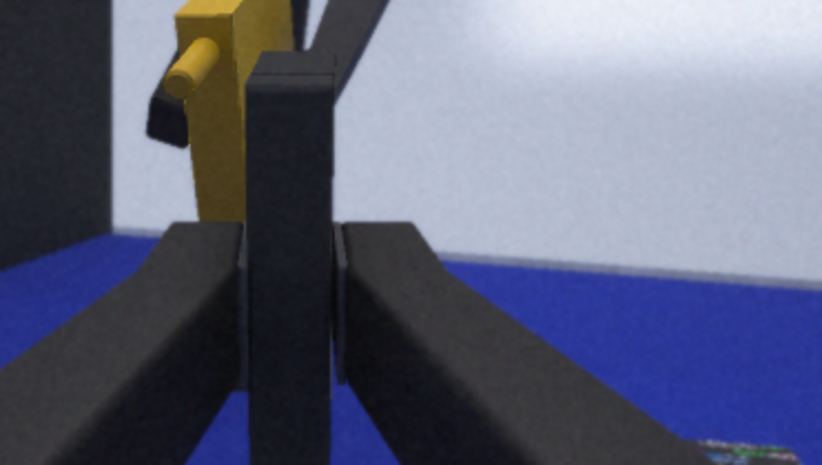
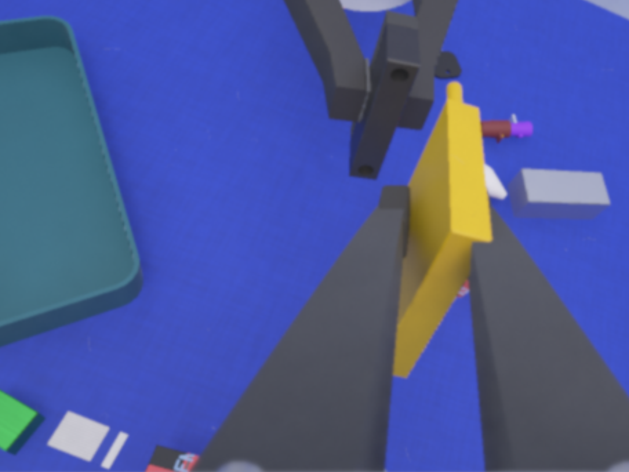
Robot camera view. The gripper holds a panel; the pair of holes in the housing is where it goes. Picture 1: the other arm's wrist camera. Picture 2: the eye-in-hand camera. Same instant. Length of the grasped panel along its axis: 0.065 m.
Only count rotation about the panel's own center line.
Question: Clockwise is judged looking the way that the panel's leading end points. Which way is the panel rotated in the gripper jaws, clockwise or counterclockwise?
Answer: Clockwise
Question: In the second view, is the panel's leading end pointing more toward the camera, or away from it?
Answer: Away
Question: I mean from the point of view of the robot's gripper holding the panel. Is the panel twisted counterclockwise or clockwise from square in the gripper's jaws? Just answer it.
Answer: Clockwise
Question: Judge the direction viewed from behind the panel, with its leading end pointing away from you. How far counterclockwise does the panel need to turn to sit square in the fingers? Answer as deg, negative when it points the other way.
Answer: +20.2
